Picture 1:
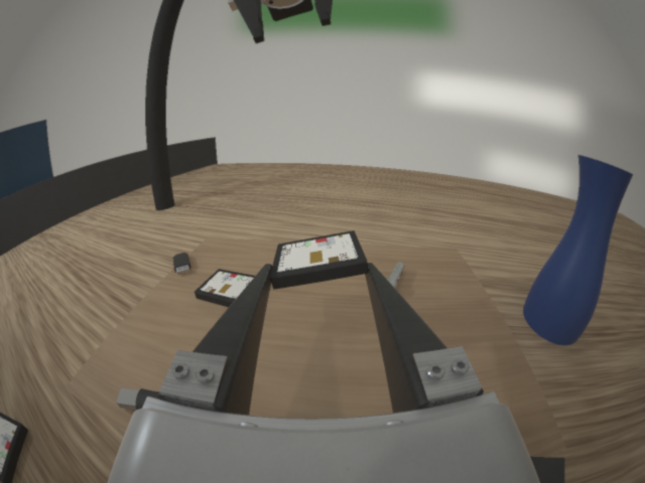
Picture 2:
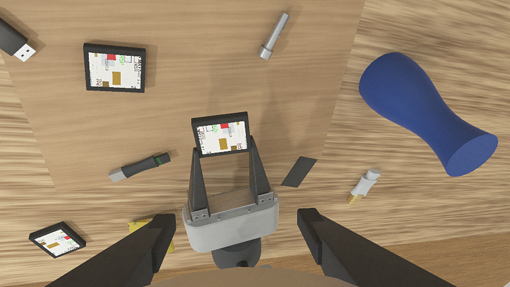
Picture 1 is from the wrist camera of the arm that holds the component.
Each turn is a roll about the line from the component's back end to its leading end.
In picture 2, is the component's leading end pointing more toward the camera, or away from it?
Toward
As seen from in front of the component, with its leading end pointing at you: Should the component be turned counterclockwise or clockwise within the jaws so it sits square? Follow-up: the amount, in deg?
10° counterclockwise
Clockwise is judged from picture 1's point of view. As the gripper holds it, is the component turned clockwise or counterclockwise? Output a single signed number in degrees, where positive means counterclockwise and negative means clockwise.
10
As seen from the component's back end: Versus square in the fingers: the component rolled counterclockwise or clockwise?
Counterclockwise
